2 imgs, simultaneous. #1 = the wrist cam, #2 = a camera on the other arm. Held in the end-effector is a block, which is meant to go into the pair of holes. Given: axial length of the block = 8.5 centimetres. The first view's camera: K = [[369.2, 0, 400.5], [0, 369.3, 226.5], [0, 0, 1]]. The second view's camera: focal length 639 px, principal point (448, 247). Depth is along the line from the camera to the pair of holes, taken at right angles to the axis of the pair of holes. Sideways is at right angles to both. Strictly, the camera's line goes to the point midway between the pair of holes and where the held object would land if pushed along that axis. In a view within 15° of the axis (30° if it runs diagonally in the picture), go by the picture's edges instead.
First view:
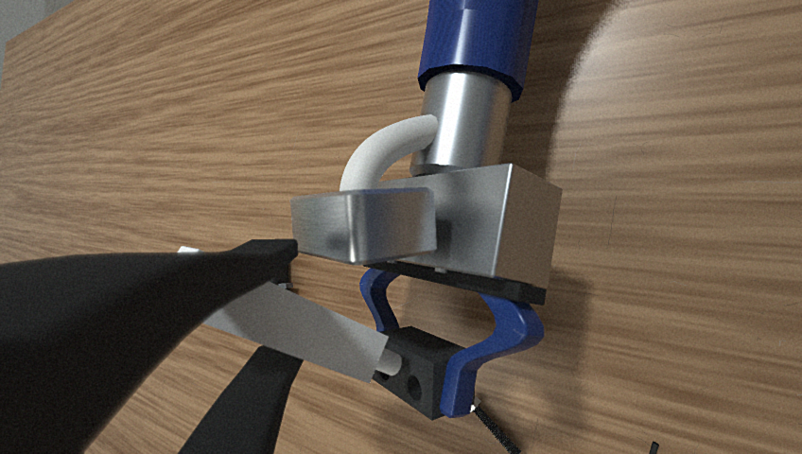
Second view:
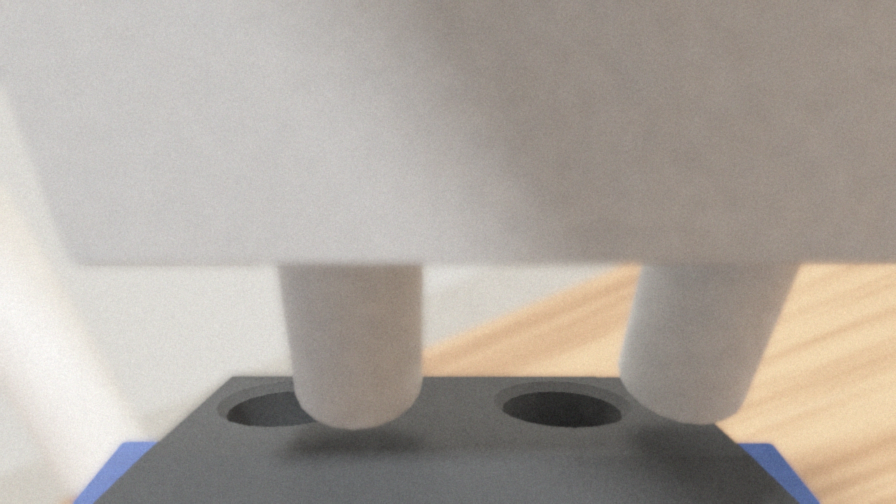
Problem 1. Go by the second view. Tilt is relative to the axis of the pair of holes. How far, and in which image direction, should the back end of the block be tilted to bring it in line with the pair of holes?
2° to the left

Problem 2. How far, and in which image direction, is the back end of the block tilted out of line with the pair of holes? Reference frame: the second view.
2° to the right

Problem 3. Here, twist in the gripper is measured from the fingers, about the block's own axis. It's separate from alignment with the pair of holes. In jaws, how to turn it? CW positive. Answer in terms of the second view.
+11°

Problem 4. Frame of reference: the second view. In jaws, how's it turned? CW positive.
-11°

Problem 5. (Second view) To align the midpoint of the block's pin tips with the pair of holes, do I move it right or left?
Left

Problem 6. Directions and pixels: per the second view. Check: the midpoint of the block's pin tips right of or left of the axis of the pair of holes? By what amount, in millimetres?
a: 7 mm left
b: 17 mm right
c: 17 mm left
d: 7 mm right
d

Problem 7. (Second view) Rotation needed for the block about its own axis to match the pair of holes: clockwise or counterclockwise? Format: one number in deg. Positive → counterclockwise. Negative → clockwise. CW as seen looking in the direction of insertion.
-3

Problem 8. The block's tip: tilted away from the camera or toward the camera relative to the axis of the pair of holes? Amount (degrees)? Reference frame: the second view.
28 deg away

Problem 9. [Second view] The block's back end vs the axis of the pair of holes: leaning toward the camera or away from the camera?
Toward

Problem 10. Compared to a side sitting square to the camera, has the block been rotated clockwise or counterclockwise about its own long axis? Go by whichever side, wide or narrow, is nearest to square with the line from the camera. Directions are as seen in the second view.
Counterclockwise

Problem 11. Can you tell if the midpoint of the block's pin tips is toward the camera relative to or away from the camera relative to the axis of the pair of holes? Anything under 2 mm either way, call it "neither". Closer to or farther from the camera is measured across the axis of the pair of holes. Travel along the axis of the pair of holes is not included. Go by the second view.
Toward

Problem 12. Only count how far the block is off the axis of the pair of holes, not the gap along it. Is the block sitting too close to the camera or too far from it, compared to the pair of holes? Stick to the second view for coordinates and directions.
Too close

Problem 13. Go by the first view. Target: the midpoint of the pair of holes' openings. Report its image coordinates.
(396, 378)

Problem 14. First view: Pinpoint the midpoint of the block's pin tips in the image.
(380, 357)

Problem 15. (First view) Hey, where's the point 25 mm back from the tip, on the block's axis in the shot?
(332, 337)

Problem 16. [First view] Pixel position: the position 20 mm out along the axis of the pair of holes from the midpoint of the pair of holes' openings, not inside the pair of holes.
(353, 390)

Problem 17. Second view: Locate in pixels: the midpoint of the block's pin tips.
(520, 383)

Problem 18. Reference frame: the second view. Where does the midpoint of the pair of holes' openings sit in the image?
(424, 401)

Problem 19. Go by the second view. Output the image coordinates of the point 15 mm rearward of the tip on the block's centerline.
(546, 189)

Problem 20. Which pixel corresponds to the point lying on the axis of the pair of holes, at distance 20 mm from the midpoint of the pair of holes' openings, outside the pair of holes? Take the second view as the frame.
(424, 147)

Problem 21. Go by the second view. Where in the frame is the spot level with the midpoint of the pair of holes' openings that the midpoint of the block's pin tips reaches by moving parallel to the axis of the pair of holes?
(520, 437)

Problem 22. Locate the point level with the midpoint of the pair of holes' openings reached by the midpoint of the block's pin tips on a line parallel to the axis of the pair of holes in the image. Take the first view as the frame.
(388, 355)
